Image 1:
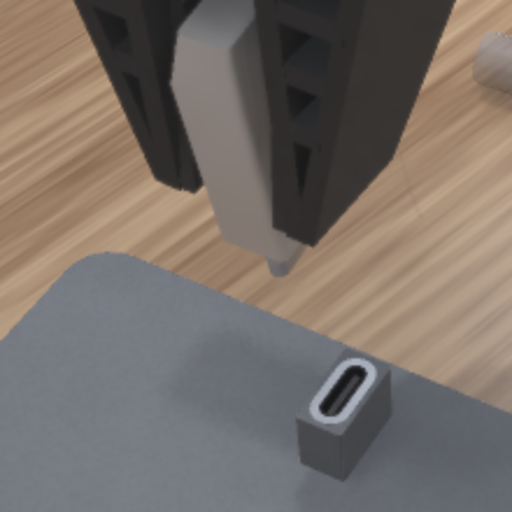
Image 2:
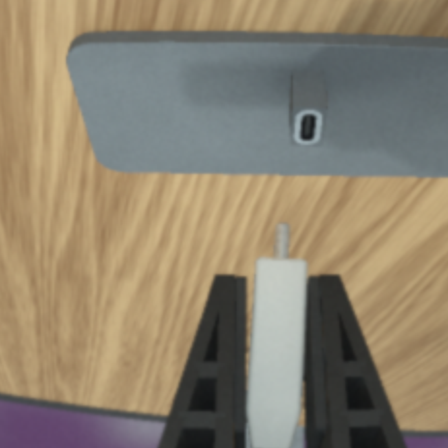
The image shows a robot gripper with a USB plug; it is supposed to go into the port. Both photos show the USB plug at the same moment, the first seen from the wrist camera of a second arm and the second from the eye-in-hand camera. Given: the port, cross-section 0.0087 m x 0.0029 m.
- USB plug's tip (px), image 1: x=294, y=250
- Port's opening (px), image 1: x=343, y=391
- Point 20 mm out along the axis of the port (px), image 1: x=335, y=279
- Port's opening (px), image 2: x=308, y=127
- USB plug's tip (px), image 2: x=282, y=230
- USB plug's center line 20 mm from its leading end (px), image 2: x=276, y=344
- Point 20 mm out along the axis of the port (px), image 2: x=311, y=218
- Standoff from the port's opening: 22.4 mm
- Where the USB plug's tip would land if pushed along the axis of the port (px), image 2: x=281, y=127
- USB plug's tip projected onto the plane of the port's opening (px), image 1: x=306, y=376

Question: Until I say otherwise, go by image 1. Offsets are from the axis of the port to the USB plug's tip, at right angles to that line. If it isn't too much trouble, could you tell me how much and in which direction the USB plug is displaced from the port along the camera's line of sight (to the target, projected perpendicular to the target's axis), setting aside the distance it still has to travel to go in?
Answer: 2.7 mm away from the camera

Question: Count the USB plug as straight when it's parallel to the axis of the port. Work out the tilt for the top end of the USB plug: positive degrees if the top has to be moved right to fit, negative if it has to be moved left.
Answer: +6°

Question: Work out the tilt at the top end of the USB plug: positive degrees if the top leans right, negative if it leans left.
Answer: -6°

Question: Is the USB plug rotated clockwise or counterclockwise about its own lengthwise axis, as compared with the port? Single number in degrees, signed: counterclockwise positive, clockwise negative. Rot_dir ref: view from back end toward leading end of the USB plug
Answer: 0
